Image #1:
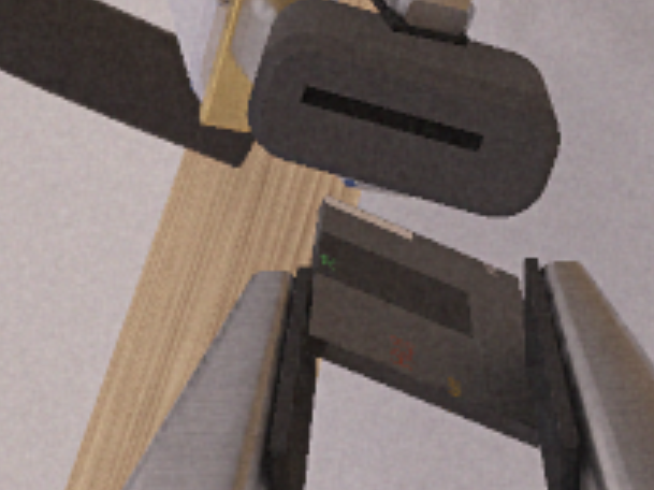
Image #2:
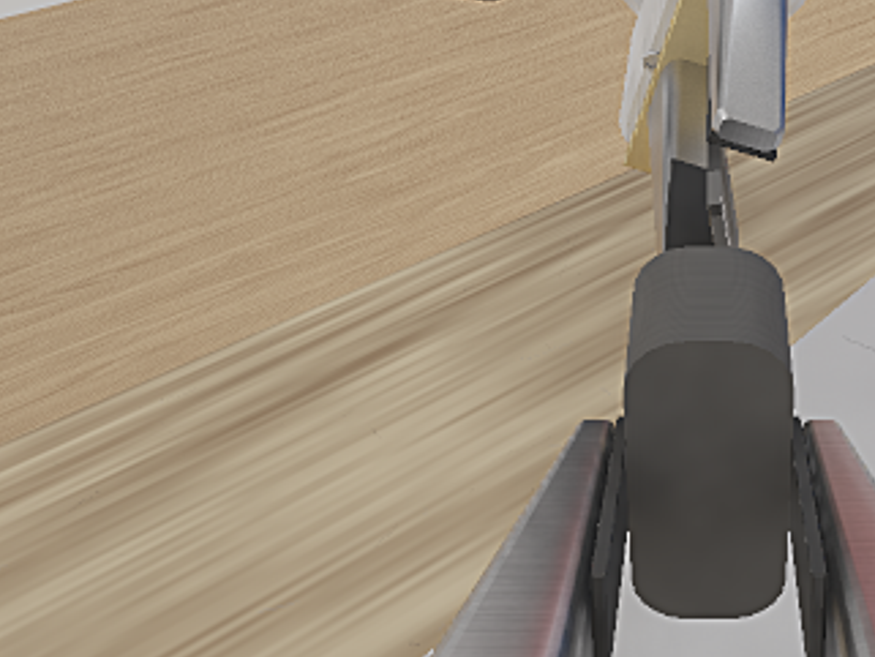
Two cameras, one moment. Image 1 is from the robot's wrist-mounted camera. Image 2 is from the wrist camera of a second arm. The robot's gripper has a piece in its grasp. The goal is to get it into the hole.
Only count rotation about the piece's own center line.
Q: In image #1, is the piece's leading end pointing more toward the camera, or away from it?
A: away
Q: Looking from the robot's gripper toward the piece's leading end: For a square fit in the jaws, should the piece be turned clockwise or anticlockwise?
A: anticlockwise
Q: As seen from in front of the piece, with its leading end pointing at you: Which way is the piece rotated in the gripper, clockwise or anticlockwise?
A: anticlockwise
